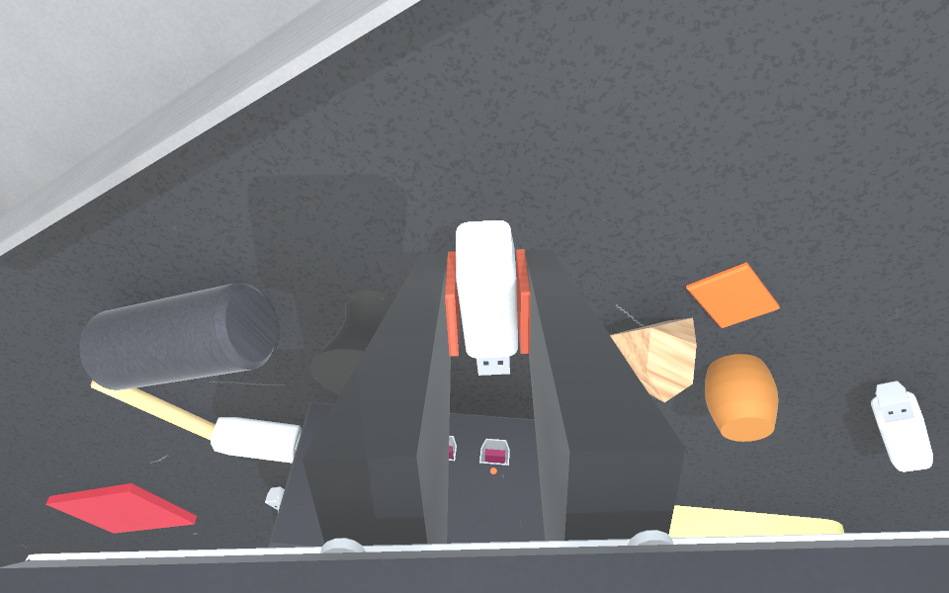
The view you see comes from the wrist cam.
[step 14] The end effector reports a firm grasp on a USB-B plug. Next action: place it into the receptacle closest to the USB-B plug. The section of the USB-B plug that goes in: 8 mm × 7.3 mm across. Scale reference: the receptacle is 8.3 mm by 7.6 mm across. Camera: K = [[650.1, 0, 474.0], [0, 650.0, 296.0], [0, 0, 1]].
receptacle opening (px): (495, 451)
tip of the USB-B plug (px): (493, 362)
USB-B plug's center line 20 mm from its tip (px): (489, 316)
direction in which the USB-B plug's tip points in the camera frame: [0.07, 0.62, 0.78]
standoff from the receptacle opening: 50.6 mm
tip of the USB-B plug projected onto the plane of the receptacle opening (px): (492, 451)
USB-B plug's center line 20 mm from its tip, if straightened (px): (494, 315)
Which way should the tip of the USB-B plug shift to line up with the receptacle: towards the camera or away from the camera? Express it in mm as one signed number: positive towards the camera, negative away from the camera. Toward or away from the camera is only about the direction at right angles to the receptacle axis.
0.2
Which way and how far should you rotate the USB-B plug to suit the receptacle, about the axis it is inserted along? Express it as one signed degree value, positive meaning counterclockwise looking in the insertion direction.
-6°
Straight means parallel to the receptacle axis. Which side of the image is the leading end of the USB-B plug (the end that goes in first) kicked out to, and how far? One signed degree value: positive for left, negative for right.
-3°
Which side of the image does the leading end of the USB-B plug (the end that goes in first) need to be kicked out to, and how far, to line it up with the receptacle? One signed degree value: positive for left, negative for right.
3°
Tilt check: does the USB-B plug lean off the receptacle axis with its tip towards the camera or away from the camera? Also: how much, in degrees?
1 degree away
